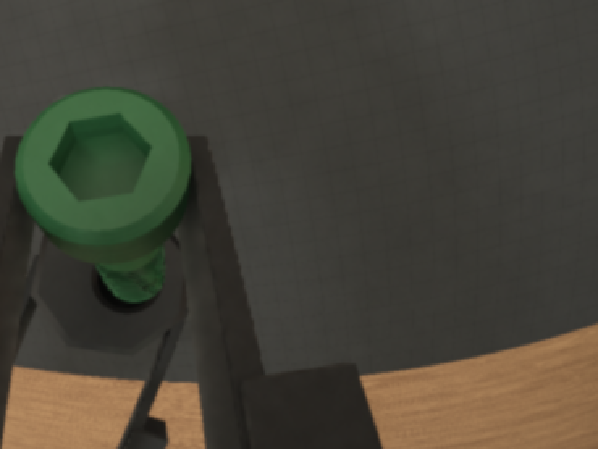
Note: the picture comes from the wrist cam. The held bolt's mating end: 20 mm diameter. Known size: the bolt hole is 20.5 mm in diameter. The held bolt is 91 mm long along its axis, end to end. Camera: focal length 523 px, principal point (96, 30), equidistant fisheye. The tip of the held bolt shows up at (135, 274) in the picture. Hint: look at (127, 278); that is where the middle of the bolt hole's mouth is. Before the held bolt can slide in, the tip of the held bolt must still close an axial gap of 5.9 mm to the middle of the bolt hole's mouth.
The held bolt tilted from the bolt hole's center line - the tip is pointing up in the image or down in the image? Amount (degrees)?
6.5° down
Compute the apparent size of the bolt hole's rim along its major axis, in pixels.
61
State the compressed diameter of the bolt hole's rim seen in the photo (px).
58
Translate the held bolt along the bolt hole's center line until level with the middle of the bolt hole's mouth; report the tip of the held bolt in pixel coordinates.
(134, 276)
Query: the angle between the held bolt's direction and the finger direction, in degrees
64.2
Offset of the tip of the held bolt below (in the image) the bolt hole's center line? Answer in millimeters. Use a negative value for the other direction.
-0.8
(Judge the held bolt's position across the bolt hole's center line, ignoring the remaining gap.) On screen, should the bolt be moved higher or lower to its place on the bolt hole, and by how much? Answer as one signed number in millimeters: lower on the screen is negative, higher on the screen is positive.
-0.8 mm
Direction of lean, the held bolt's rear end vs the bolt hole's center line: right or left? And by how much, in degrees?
7.0° left
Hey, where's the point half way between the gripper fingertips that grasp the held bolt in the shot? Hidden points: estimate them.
(105, 180)
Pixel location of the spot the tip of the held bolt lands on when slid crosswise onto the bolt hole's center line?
(128, 276)
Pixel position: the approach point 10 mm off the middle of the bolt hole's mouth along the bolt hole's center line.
(128, 275)
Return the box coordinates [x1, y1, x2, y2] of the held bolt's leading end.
[107, 248, 163, 300]
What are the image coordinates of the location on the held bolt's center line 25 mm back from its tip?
(129, 255)
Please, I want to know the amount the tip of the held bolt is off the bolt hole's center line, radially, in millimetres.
2.4
